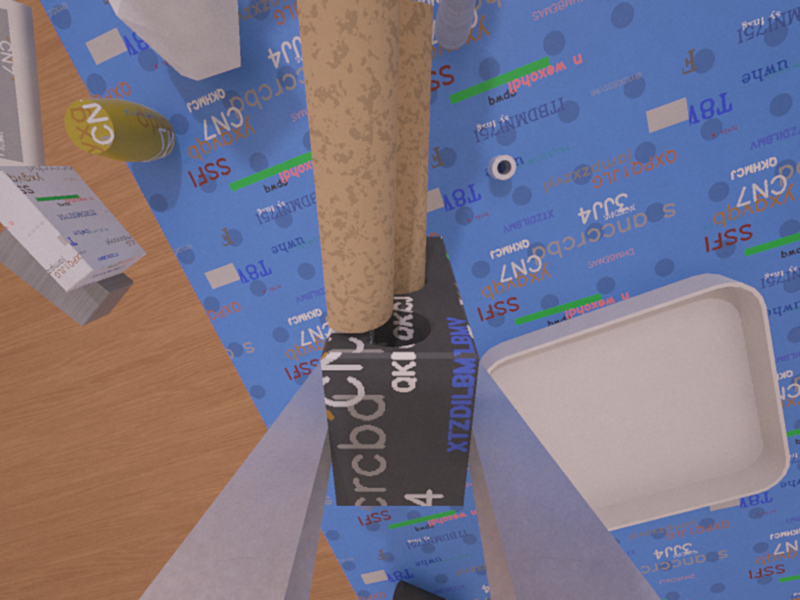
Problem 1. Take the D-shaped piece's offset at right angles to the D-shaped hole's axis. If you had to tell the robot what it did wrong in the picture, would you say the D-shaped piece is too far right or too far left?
I'd say it's too far left.

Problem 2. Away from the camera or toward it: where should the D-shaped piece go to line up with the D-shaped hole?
Toward it

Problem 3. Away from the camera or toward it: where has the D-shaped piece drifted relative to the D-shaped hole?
Away from it

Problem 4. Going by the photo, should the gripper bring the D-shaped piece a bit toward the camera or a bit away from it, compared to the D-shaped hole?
A bit toward the camera, 1.1 mm.

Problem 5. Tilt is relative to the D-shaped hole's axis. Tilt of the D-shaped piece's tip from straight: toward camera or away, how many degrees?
Away, 9°

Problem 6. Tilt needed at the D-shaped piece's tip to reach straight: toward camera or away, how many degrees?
Toward, 9°

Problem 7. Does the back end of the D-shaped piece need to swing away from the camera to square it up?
Yes
